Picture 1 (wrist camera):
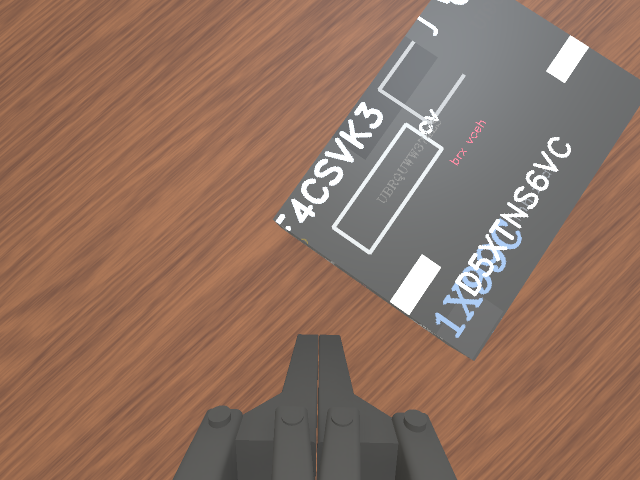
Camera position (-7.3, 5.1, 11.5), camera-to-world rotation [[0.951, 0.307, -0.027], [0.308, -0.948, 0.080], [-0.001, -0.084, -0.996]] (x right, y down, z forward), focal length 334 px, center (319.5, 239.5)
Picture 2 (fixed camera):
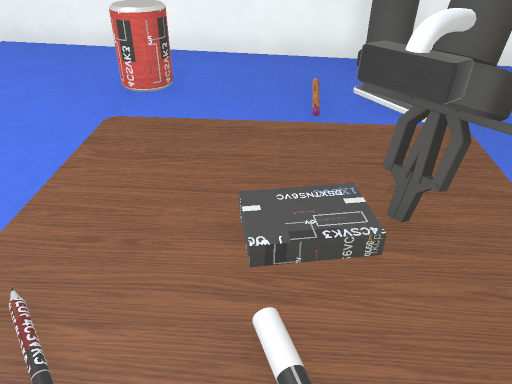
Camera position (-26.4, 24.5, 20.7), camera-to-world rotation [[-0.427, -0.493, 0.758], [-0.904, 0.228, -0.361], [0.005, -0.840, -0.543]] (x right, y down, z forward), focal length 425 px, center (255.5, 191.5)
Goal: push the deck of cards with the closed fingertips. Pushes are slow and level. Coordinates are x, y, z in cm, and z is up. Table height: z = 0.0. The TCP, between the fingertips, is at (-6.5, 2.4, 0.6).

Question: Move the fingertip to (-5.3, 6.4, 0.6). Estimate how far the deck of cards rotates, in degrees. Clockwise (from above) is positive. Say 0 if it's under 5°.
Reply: 0

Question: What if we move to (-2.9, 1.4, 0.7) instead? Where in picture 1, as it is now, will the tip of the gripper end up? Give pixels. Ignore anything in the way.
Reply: (416, 424)

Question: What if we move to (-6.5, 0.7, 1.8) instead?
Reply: (299, 423)

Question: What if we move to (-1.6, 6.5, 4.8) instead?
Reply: (617, 288)
